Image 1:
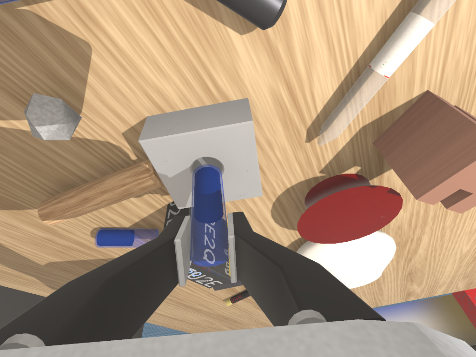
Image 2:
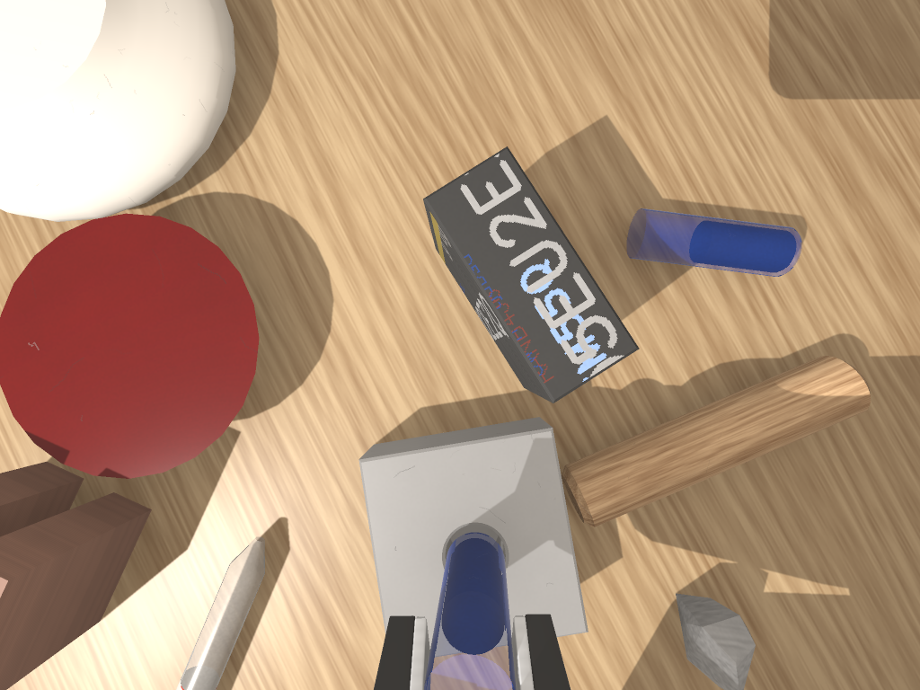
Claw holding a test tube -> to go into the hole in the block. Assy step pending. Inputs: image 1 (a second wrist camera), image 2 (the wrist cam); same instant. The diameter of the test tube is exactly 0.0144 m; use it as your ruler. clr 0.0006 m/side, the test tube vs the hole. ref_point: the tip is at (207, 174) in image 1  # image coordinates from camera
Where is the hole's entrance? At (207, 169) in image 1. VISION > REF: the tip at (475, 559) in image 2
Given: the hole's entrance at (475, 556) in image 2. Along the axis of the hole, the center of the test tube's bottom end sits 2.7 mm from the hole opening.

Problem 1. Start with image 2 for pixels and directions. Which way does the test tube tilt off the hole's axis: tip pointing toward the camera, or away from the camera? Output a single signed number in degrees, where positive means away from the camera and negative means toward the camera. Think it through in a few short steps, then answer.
Tip at (475, 559)
30 mm back along its center line: (472, 641)
If it were straight, that would be at (480, 634)
The difference has a component of 6.5 px away from the camera
At about 5.69 px/mm, that's 6.5 / 5.69 = 1.1 mm
Its back end leans asin(1.1 / 30) = 2° that way, so its tip points toward the camera
=> -2
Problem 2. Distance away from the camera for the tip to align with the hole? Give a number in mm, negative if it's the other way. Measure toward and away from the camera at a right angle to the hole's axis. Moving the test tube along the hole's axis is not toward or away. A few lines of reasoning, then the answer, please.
Image 2: tip at (475, 559), hole at (475, 556)
Image 1: tip at (207, 174), hole at (207, 169)
Let g be the gap along the axis, d the offset away from image 2's camera, and s the offset to the right in image 2
s ≈ 0.0 mm
In image 2 it looks 0.6 mm out along the axis: 0.4 g + 0.92 d = 0.6
In image 1 it looks 2.3 mm out along the axis: 0.7 g - 0.7 d + 0.12 s = 2.3
Solving: g = 2.7 mm, d = -0.5 mm
=> 0.5
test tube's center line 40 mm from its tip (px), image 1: (210, 248)
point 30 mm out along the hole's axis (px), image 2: (480, 628)
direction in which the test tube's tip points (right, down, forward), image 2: [0.06, 0.01, 1.00]
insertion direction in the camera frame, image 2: [0.01, 0.05, 1.00]
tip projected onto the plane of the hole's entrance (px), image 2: (475, 554)
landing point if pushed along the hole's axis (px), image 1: (207, 170)
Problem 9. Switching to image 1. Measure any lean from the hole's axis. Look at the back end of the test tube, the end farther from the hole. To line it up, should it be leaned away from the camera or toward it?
Away
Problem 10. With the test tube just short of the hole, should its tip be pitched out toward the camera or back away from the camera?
Out toward the camera
